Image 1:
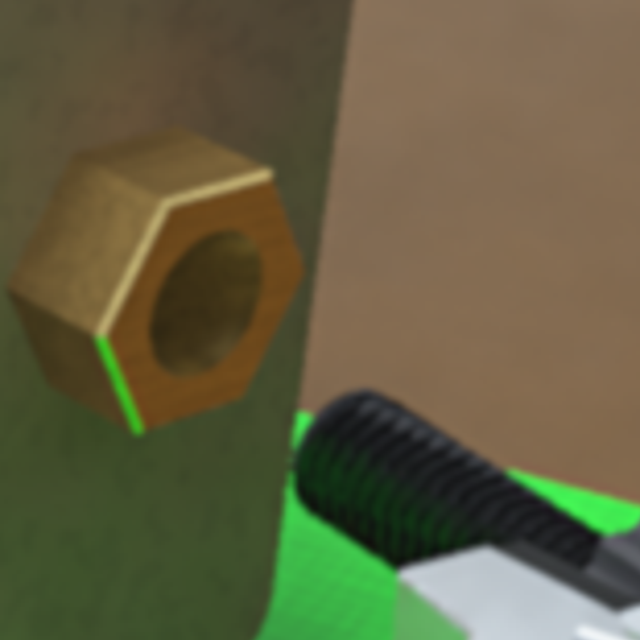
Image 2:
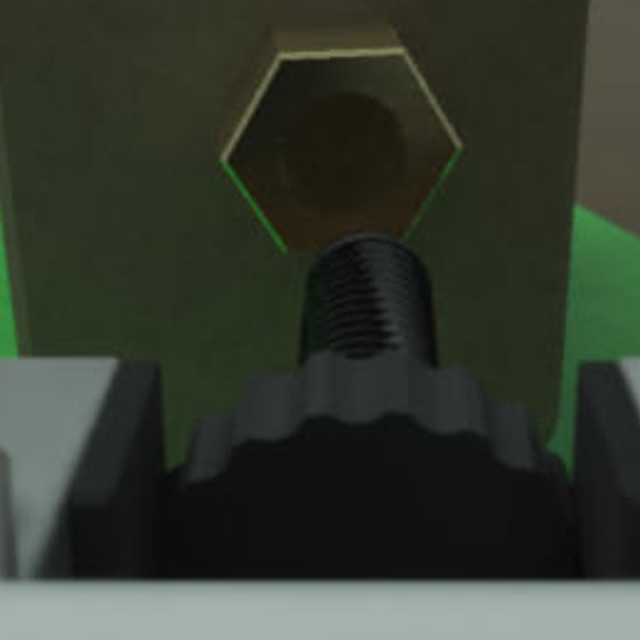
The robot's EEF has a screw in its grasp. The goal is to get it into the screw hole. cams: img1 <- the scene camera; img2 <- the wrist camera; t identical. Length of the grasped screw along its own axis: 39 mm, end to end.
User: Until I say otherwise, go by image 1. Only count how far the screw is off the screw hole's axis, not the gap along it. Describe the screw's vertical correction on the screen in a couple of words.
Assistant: Move it up
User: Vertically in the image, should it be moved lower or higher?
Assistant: Higher
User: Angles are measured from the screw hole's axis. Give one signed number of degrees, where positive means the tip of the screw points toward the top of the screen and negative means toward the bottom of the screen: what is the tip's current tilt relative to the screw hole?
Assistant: 3.8
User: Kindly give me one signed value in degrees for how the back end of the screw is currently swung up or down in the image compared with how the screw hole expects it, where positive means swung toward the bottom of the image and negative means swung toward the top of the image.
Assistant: +3.8°
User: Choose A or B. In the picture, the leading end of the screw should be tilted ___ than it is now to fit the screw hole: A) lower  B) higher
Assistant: A
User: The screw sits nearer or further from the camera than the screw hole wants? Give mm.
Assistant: Further, 3.0 mm.
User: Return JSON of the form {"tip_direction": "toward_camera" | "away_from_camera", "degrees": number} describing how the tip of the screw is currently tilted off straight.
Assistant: {"tip_direction": "away_from_camera", "degrees": 7.2}
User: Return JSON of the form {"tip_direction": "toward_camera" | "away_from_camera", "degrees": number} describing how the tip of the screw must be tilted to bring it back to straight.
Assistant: {"tip_direction": "toward_camera", "degrees": 7.2}
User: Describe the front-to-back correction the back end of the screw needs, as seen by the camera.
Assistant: Leaning away from the camera
